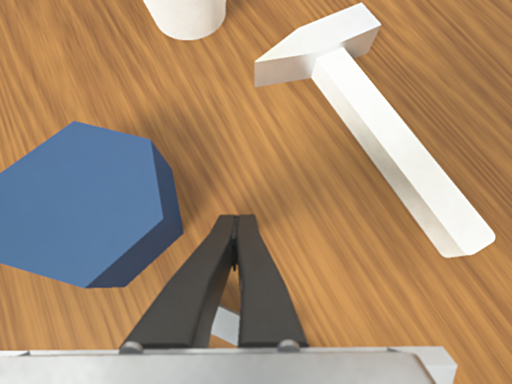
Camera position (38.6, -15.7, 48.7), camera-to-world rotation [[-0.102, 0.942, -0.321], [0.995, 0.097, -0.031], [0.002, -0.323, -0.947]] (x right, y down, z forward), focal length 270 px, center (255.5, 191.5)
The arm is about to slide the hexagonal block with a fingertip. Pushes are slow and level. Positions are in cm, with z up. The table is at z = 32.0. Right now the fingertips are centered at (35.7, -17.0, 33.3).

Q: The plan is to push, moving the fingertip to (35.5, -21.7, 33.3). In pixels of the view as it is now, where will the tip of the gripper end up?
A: (158, 216)

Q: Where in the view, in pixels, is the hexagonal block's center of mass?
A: (100, 206)

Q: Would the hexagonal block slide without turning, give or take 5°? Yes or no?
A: Yes
